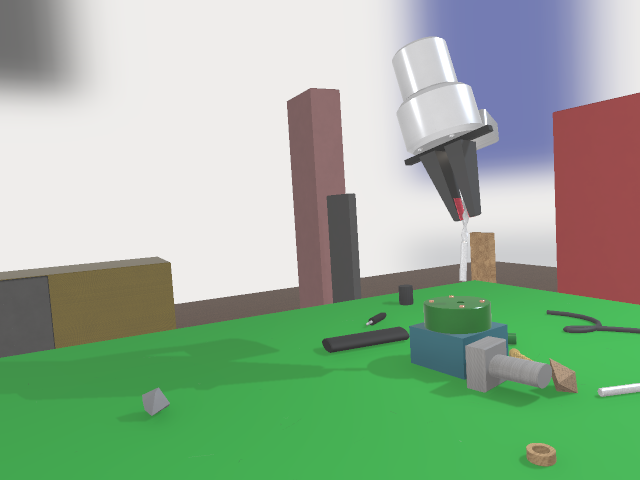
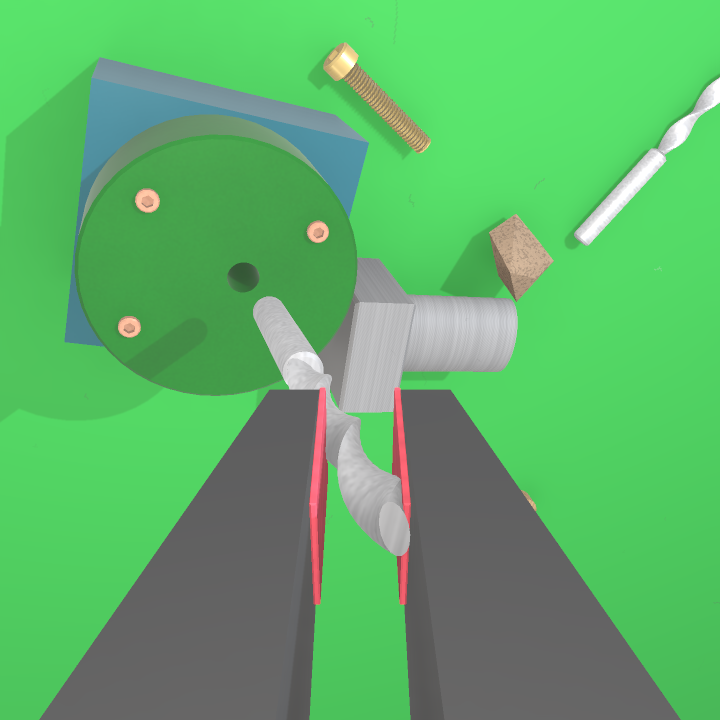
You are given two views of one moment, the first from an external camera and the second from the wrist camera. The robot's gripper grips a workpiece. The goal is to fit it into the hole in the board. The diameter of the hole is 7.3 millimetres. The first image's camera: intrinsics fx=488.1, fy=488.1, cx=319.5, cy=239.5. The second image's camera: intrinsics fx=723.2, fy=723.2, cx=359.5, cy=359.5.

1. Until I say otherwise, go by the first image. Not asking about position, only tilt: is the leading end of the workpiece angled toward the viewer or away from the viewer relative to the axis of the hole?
Toward

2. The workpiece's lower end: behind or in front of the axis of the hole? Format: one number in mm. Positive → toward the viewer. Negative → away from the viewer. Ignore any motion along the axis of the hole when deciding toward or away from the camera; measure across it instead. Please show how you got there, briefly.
The first image: leading end at (462, 281), hole at (460, 302)
The second image: leading end at (268, 311), hole at (243, 277)
Let g be the gap along the axis, d the offset away from the first image's camera, and s the offset to the right in the first image
s ≈ 2.8 mm
In the first image it looks 20.0 mm out along the axis: 0.98 g + 0.21 d = 20.0
In the second image it looks 7.9 mm out along the axis: 0.39 g - 0.9 d - 0.2 s = 7.9
Solving: g = 20.5 mm, d = -0.5 mm
Final answer: +0.5

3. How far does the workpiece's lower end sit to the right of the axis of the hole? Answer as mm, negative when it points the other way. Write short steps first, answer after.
Leading end at (462, 281), hole at (460, 302)
Gap along the axis ≈ 20.5 mm
Pushed straight in, it lands at (463, 302)
Its miss has a component of 3.0 px to the right
Scale that way ≈ 1.09 px/mm
Offset = 3.0 / 1.09 = 2.8 mm
Final answer: +2.8

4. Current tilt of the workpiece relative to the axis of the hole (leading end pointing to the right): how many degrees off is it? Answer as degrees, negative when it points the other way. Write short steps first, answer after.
Leading end at (462, 281)
50 mm back along its center line: (464, 229)
If it were straight, that would be at (460, 229)
The difference has a component of 4.4 px to the right
At about 1.09 px/mm, that's 4.4 / 1.09 = 4.0 mm
Its tail end leans asin(4.0 / 50) = 5° that way, so its leading end points to the left
Final answer: -5
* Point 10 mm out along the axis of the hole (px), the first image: (460, 292)
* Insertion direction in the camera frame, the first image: [0.06, 1.00, 0.07]
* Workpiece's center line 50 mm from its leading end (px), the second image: (320, 401)
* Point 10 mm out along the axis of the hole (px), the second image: (248, 295)
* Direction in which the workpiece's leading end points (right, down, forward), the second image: [-0.26, -0.32, 0.91]
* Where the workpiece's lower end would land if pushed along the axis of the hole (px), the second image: (255, 273)
